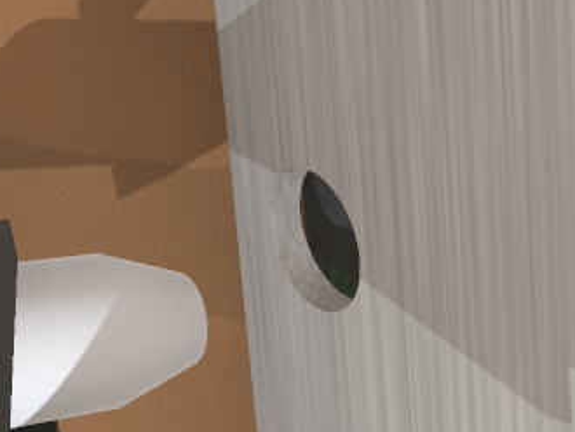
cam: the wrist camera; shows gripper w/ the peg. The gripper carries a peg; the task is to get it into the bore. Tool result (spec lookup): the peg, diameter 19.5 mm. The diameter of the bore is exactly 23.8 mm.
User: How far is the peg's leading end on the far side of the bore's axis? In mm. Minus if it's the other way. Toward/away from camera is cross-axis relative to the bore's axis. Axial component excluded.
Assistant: -16
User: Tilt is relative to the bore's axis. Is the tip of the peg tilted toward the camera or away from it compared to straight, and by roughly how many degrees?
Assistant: Away from the camera, 5°
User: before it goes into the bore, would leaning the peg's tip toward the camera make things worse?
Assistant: no
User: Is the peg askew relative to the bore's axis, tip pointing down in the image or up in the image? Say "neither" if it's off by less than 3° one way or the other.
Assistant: Down
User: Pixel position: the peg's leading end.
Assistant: [183, 318]
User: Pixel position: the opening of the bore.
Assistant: [311, 239]
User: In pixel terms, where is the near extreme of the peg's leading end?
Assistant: [205, 313]
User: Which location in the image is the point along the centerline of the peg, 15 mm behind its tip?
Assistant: [80, 333]
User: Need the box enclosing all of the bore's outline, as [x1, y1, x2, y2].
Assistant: [269, 167, 360, 312]
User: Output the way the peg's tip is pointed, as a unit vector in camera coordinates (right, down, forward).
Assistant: [0.91, -0.03, 0.42]
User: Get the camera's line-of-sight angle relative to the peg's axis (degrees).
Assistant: 61
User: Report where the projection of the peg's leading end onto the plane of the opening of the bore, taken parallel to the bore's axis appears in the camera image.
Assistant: [380, 255]
